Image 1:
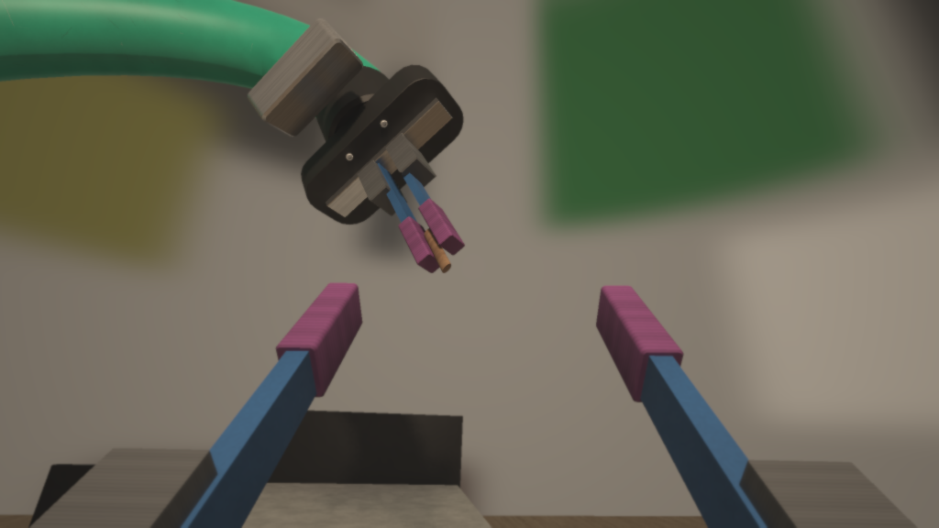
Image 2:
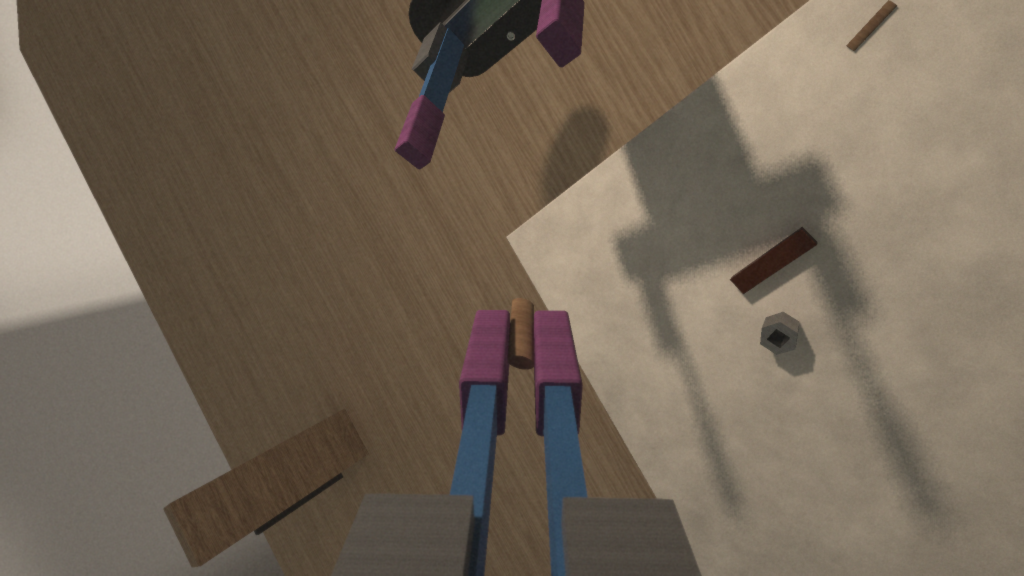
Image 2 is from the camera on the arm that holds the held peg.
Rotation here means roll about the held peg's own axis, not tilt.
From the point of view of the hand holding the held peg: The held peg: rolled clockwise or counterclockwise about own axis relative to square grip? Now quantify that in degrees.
clockwise, 17.1 degrees
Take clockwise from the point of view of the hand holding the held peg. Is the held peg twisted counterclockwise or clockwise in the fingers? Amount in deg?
clockwise, 17.1 degrees
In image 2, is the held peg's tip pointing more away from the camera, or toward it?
away
